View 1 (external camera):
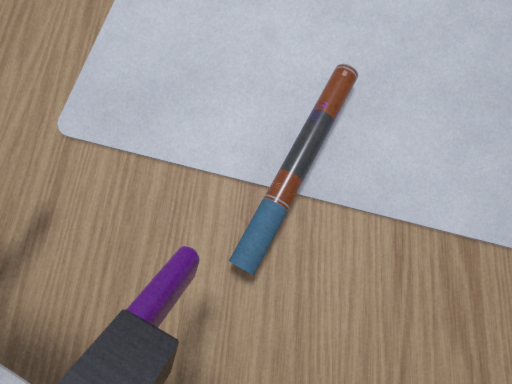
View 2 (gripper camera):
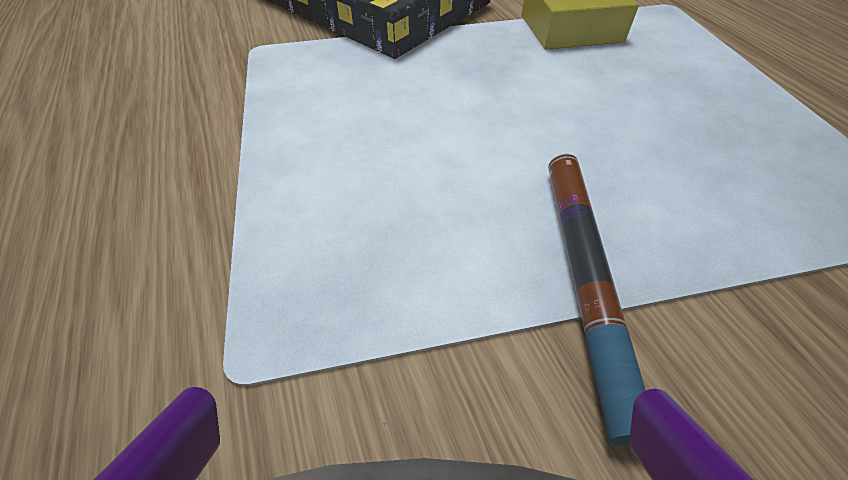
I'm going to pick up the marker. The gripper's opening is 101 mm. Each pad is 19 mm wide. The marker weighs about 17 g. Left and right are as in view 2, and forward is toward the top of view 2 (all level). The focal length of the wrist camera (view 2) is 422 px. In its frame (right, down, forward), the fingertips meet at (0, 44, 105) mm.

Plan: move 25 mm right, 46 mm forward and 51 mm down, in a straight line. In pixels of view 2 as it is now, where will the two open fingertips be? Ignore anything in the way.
(363, 334) and (608, 335)

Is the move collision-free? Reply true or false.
false

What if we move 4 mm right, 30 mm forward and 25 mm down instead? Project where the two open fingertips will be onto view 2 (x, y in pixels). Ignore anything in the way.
(287, 344) and (583, 346)

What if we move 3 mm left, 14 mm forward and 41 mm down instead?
(270, 407) and (561, 408)

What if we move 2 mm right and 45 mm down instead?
(279, 455) and (584, 456)

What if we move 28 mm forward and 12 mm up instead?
(234, 295) and (614, 296)
